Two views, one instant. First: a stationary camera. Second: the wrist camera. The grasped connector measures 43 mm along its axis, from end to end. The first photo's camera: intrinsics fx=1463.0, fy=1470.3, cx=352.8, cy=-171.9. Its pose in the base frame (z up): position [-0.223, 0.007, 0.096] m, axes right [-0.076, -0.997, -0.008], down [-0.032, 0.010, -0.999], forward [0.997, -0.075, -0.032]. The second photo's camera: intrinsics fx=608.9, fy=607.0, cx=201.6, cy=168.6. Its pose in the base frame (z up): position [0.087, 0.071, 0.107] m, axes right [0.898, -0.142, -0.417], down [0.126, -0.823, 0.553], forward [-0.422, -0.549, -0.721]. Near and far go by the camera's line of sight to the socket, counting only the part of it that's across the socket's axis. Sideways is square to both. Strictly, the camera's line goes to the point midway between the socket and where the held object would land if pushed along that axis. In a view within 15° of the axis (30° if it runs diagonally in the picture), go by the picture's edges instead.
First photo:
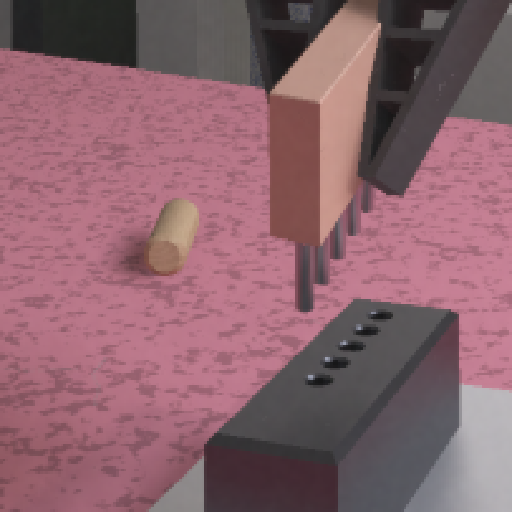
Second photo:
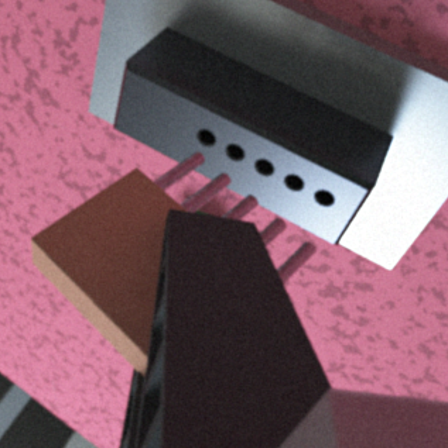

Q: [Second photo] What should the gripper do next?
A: Swing the grasped connector's back end 15° right and 9° toward the camera, pivoting on its leading end. Move the grasped connector 2 mm left and 3 mm away from the camera. Then slide it straight in.
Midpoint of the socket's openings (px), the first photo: [351, 346]
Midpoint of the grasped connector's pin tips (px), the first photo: [337, 254]
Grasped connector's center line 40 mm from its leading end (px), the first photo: [339, 58]
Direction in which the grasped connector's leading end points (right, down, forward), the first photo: [-0.01, 0.94, 0.33]
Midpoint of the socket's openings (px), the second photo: [264, 167]
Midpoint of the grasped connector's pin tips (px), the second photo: [252, 200]
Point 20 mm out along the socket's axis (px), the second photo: [232, 218]
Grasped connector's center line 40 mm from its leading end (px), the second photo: [116, 313]
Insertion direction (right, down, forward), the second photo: [0.42, -0.55, 0.72]
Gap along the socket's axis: 16 mm
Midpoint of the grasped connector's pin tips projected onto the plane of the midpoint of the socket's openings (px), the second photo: [276, 161]
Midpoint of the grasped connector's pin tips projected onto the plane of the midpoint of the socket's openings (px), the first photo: [338, 339]
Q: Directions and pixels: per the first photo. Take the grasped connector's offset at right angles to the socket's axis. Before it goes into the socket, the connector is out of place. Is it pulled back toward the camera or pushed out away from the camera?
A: Pushed out
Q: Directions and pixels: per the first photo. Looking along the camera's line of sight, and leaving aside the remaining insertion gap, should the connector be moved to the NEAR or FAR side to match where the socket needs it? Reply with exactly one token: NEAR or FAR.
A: NEAR
